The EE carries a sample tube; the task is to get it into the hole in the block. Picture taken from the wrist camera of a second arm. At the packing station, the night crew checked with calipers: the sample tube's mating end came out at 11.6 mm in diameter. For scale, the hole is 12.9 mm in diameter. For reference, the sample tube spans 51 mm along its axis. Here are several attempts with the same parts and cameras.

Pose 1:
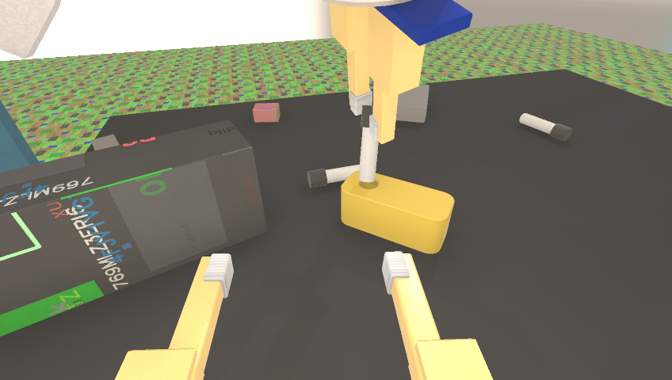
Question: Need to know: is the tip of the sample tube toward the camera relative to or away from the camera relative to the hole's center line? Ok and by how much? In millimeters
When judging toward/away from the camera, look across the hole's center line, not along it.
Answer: 1.2 mm toward
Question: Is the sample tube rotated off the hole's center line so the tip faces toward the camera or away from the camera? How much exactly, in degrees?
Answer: 21 deg toward
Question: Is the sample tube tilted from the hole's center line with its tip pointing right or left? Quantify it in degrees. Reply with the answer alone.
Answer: 2 deg left
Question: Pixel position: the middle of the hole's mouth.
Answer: (368, 183)

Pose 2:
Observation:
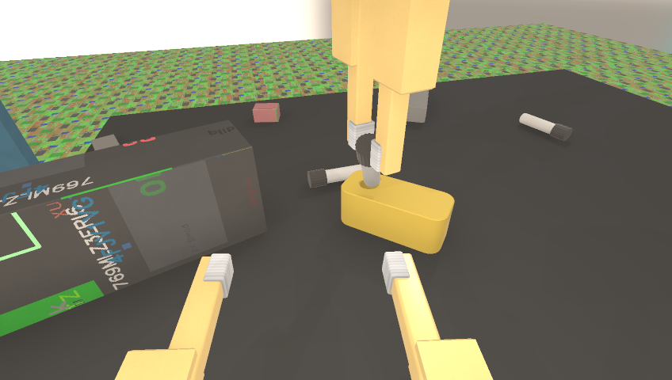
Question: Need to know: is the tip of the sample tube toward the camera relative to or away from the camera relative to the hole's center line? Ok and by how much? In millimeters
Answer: 6.2 mm toward
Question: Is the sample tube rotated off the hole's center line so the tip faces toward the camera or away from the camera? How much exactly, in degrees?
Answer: 34 deg away
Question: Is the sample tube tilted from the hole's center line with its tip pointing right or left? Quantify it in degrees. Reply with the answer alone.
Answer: 4 deg right
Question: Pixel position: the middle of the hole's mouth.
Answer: (368, 183)

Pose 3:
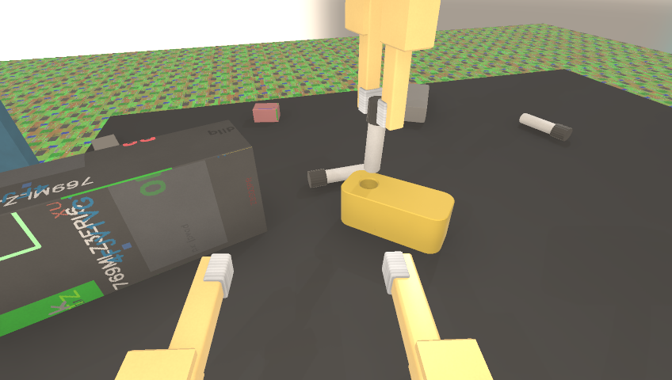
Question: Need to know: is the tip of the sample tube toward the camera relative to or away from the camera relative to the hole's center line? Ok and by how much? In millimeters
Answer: 5.7 mm away
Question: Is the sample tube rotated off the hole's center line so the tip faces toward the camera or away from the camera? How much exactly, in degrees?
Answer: 1 deg away
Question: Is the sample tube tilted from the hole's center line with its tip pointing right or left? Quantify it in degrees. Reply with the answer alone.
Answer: 3 deg left
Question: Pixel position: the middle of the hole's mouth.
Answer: (368, 183)

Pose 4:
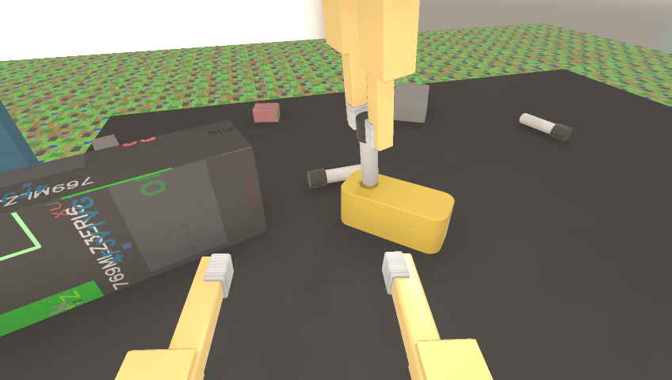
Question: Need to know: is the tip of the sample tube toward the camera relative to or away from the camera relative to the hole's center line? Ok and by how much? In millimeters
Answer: 1.3 mm toward
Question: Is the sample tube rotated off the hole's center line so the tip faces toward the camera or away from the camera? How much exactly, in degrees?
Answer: 7 deg away
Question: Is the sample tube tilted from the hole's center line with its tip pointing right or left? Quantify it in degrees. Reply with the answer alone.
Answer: 4 deg right
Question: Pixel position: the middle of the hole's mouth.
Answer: (368, 183)

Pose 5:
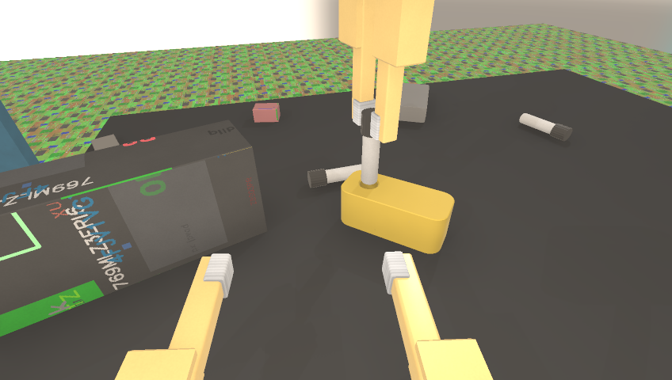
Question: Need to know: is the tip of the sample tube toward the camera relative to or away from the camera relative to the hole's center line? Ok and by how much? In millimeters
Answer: 0.0 mm
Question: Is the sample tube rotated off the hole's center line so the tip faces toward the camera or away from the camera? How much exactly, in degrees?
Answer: 0 deg
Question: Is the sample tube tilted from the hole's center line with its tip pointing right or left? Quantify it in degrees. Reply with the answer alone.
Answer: 0 deg
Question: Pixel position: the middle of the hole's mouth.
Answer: (368, 183)

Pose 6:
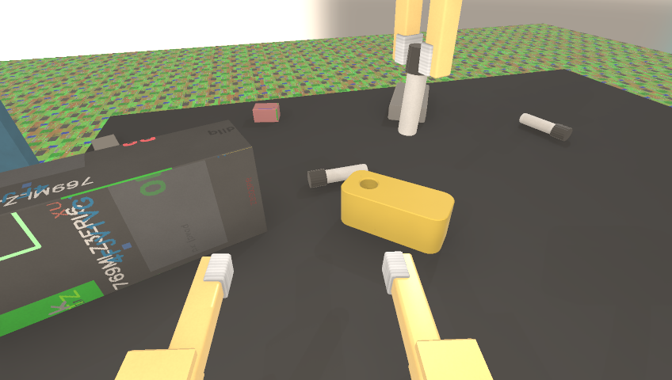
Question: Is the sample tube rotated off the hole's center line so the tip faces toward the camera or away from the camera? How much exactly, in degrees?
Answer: 2 deg toward
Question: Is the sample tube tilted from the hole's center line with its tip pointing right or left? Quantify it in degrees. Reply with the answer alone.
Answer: 3 deg left
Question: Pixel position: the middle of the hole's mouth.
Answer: (368, 183)

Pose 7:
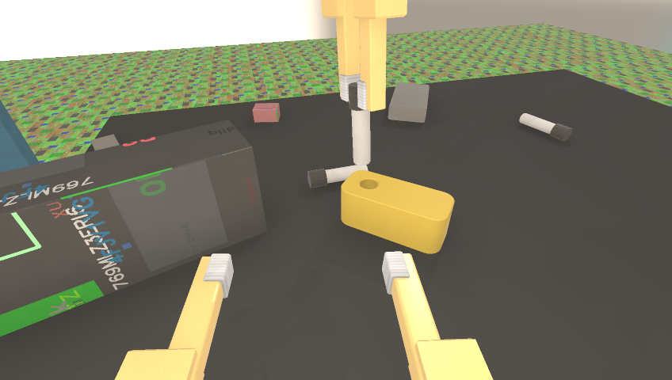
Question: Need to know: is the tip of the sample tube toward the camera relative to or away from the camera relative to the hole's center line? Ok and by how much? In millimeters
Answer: 2.9 mm toward
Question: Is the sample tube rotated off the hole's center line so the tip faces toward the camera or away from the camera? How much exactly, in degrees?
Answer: 6 deg toward
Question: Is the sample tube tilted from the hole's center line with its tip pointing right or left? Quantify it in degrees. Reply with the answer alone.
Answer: 4 deg right
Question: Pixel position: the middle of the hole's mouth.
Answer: (368, 183)

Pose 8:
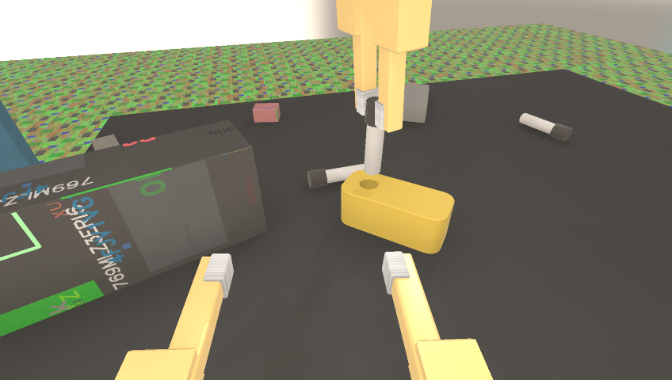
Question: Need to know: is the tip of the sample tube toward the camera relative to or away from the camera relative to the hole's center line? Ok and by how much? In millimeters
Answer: 1.1 mm away
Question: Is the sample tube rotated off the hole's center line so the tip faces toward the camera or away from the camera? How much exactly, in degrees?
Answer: 1 deg away
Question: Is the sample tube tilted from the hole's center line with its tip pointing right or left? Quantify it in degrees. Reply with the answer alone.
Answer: 1 deg left
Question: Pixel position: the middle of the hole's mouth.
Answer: (368, 183)
